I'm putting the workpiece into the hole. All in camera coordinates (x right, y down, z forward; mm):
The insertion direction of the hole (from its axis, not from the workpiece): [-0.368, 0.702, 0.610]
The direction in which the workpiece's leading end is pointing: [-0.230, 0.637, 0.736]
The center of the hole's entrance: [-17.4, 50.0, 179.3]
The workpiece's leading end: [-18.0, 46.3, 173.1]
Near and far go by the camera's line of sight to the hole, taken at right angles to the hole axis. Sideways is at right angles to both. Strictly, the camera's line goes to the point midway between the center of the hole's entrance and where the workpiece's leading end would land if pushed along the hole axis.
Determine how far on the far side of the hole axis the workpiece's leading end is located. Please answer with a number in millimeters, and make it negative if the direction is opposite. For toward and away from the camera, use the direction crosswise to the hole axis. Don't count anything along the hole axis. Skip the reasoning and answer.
-3.2
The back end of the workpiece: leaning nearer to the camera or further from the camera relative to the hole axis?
Nearer
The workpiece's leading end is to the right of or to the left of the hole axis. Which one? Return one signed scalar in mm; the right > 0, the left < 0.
-2.0
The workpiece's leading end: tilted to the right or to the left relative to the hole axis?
Right
